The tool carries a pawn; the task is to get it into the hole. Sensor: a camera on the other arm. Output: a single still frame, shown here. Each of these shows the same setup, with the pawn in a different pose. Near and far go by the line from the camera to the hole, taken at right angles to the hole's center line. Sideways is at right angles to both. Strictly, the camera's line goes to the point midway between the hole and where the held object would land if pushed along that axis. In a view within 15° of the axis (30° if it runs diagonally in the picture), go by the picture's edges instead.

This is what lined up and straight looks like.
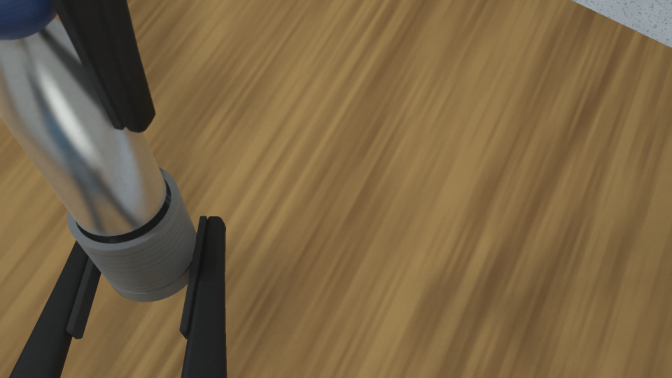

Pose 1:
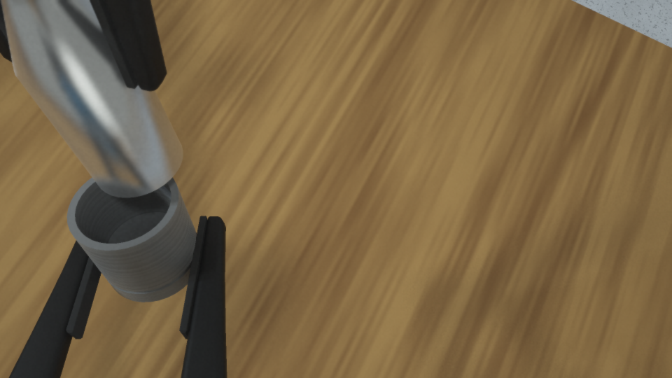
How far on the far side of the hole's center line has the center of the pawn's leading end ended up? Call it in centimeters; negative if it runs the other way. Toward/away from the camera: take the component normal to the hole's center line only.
+0.5
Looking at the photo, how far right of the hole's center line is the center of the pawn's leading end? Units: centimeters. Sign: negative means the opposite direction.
+0.7
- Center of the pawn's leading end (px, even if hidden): (140, 163)
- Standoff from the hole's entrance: 0.4 cm

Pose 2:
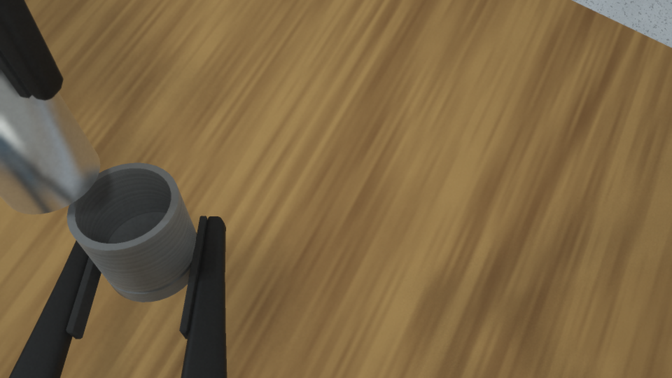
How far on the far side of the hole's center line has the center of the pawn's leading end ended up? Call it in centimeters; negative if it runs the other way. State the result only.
+0.8
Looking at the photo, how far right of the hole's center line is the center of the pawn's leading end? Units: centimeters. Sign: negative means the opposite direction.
-0.8
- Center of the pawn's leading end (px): (53, 177)
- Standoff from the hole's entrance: 0.7 cm

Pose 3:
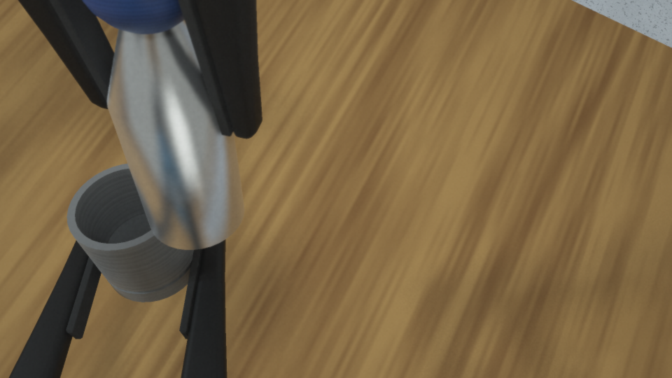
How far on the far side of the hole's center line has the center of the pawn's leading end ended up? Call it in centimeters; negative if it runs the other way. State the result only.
-1.2
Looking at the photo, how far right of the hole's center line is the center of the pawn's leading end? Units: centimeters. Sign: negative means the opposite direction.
+1.2
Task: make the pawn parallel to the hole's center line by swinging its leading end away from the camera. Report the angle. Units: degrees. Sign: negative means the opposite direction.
+4
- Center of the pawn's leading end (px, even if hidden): (198, 214)
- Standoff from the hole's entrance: 0.2 cm

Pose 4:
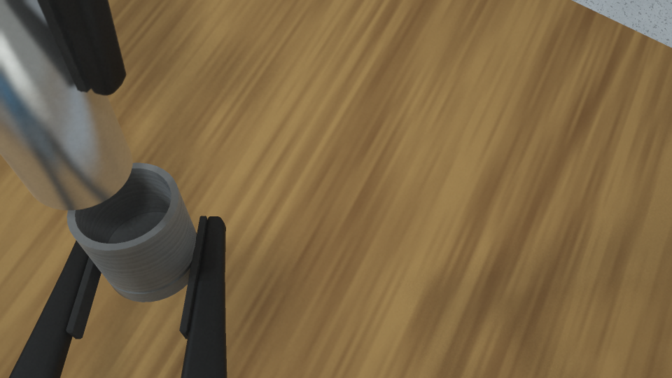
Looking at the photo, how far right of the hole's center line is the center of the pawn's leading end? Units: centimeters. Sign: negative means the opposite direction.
-0.3
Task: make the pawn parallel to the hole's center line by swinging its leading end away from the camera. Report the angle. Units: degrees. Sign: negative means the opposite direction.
-7
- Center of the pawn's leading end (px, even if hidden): (81, 169)
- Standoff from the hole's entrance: 1.2 cm

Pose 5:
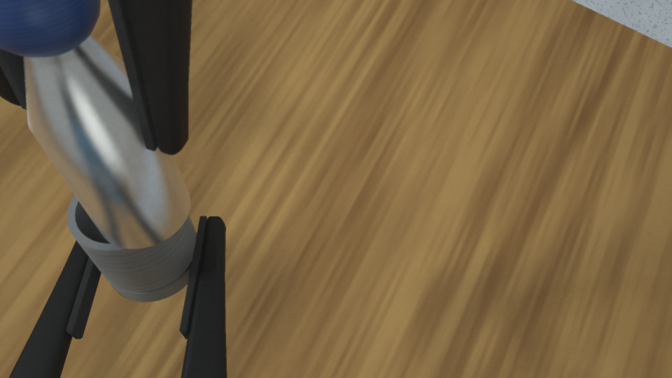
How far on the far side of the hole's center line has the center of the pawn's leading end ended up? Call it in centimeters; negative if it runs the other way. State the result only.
-0.5
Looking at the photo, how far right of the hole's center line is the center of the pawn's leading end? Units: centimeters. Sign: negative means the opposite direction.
+0.3
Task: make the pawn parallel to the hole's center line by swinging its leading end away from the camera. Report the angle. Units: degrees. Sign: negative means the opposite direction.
0
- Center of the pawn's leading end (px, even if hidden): (145, 211)
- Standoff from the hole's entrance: 0.0 cm

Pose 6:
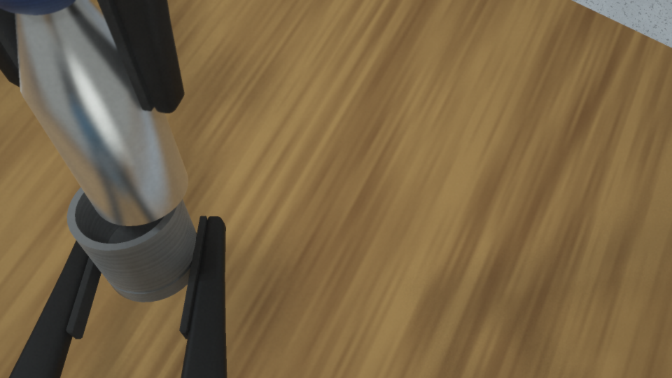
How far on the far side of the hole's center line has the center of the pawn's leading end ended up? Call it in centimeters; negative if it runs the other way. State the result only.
-0.3
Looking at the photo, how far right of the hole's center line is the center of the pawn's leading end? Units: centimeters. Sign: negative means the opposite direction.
+0.4
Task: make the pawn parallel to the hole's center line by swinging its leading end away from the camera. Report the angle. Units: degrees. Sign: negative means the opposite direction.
+1
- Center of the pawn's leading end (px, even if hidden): (142, 189)
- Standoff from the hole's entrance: 0.5 cm

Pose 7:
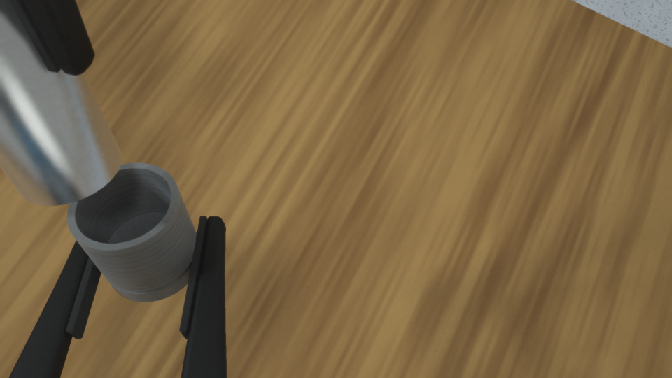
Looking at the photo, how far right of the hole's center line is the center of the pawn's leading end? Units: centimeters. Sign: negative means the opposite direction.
-0.5
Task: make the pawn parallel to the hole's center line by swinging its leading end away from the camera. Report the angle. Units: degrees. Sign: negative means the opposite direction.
+6
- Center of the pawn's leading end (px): (71, 170)
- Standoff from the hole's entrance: 1.3 cm
